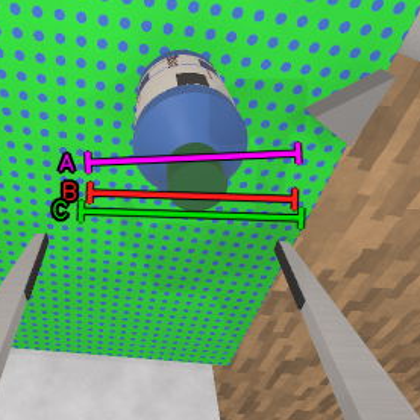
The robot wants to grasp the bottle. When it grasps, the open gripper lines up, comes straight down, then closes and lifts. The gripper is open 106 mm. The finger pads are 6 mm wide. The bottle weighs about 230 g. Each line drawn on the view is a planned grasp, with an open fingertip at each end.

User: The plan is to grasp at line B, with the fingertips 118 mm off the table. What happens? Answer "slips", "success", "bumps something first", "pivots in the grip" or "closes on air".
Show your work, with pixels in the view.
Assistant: Open fingertips: (90, 192) and (294, 199)
Way in: clear.
The fingers overlap it by 11 mm from their tips.
They meet a corner or a slope.
That's too steep for friction to hold.
Answer: slips
